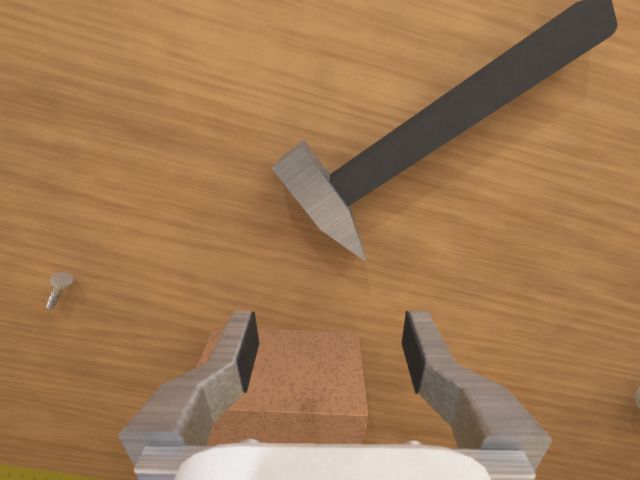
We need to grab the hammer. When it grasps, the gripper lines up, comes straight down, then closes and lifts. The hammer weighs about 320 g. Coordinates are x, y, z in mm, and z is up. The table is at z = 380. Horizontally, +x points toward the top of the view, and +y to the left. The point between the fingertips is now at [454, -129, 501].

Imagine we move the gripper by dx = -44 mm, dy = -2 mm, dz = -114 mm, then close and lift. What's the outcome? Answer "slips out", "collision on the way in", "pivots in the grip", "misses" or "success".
misses
